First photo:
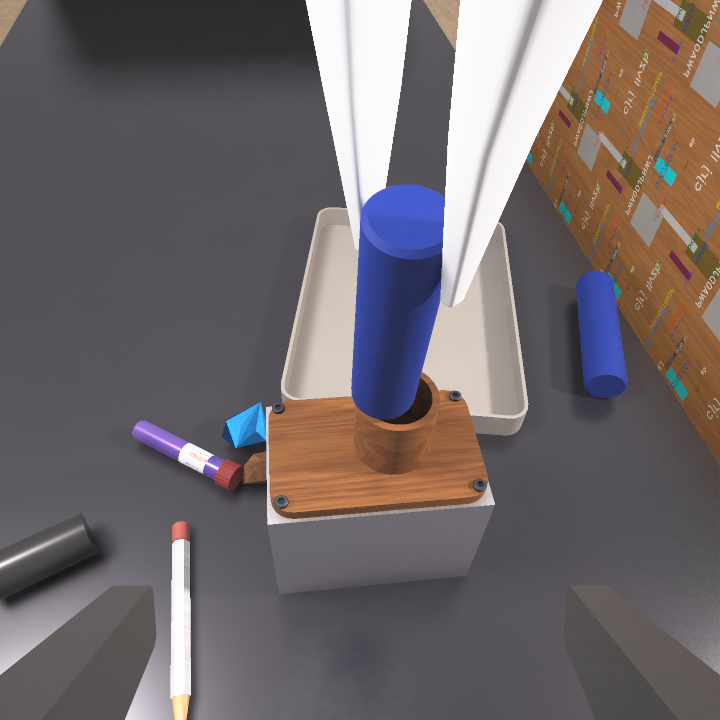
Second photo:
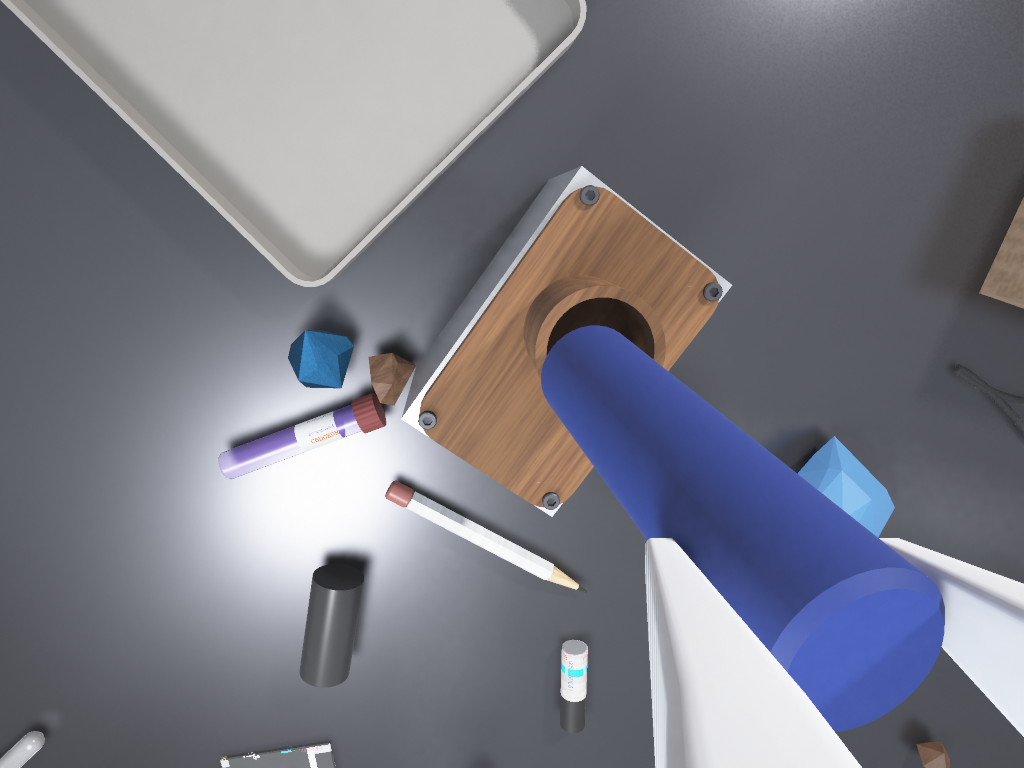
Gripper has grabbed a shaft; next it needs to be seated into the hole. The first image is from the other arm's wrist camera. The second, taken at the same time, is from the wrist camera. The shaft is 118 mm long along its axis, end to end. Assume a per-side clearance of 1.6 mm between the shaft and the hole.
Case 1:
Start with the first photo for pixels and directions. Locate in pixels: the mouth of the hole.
(397, 396)

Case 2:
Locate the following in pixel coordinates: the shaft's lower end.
(383, 392)

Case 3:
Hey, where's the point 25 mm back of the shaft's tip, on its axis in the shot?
(387, 366)

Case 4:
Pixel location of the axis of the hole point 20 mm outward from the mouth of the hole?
(401, 368)

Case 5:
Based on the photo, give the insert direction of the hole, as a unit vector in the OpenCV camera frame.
[-0.03, 0.67, 0.74]

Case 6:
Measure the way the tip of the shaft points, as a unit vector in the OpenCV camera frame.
[-0.04, 0.49, 0.87]

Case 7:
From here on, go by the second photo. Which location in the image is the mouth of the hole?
(600, 352)

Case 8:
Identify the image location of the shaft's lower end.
(587, 371)

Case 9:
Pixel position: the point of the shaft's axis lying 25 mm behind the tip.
(618, 404)

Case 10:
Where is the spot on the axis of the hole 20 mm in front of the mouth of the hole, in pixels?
(615, 366)

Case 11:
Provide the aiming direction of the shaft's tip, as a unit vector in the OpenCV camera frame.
[-0.24, -0.37, 0.90]

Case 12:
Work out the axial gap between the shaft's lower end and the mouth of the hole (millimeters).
2.9 mm

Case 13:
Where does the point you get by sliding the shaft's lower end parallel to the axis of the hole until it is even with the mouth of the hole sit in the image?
(585, 369)

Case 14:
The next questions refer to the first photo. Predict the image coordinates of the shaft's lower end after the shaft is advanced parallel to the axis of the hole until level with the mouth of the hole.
(382, 395)

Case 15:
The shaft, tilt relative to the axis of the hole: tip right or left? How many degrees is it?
left, 1.7°

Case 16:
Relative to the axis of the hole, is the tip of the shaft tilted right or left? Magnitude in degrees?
left, 1.7°

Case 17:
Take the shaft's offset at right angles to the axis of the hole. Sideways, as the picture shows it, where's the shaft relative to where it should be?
Too far left

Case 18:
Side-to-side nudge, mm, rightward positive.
6.9 mm

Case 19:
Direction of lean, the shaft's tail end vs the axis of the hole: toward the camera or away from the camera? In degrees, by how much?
toward, 12.3°

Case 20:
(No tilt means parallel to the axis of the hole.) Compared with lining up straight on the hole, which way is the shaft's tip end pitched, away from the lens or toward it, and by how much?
Away from the lens, 12.3°
